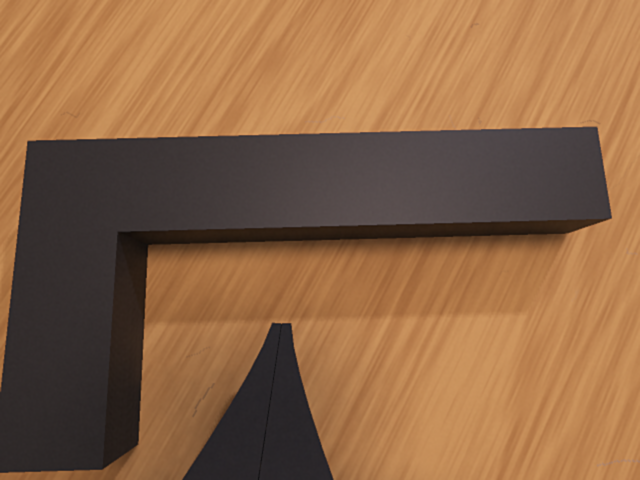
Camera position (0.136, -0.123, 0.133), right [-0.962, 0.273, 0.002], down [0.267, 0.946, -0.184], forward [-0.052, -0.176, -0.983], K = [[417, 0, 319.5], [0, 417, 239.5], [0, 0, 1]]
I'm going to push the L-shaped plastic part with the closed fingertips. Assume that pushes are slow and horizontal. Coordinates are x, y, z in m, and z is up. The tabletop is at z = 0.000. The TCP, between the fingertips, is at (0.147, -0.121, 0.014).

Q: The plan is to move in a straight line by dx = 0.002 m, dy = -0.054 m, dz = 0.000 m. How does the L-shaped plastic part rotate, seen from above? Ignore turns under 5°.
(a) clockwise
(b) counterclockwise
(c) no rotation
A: c

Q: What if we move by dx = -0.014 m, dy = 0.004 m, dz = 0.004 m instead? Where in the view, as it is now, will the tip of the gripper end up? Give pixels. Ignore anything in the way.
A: (336, 338)

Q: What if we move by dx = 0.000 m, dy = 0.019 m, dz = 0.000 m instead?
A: (300, 406)

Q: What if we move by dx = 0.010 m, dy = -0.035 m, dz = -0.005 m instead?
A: (222, 231)
